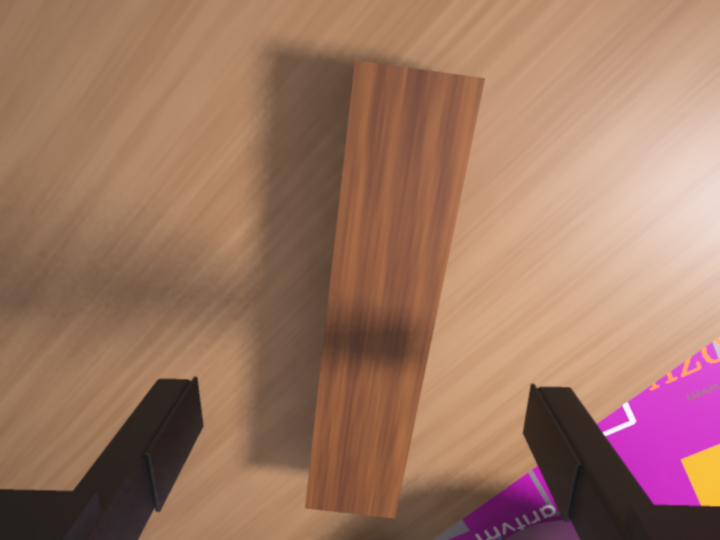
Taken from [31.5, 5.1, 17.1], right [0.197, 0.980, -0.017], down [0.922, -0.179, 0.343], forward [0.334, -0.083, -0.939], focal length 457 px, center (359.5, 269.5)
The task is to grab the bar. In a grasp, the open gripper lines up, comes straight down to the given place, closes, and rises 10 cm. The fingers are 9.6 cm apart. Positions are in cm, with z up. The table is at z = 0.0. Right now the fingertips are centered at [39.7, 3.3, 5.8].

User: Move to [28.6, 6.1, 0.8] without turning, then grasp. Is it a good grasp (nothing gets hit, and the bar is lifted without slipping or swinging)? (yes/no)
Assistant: no
